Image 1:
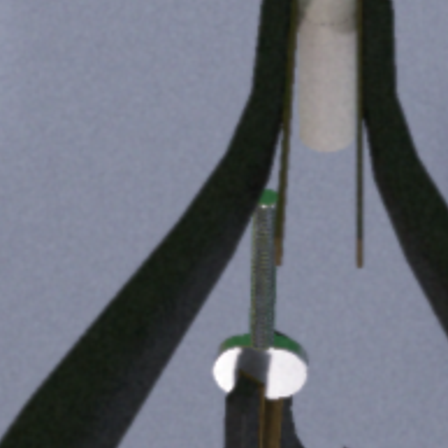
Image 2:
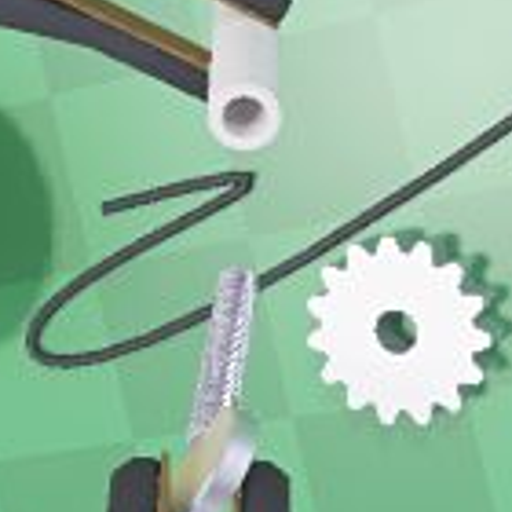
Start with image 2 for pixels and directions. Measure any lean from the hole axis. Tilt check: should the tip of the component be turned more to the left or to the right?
left

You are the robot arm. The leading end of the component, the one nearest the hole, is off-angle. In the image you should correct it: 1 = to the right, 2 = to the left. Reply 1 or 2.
2

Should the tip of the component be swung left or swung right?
It should be swung left.

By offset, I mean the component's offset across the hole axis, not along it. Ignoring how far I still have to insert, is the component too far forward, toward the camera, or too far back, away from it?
It's too far back.

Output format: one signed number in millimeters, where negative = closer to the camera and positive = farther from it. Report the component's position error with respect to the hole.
10.4
